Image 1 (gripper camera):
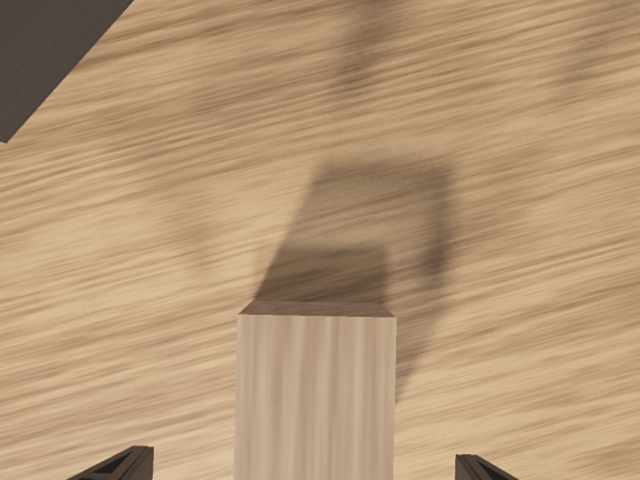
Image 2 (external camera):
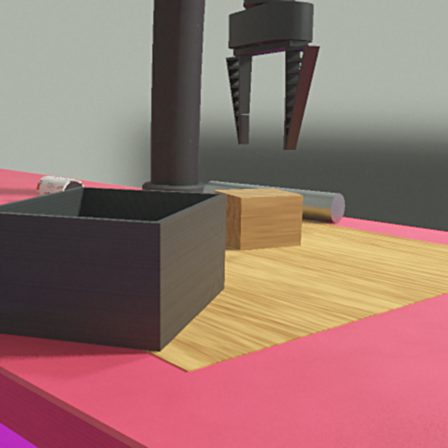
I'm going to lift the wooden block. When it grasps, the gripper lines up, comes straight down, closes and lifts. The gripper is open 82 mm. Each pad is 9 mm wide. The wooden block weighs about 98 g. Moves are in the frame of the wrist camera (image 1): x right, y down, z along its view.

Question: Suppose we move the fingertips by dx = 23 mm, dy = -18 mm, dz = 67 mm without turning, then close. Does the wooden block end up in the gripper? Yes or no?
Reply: No
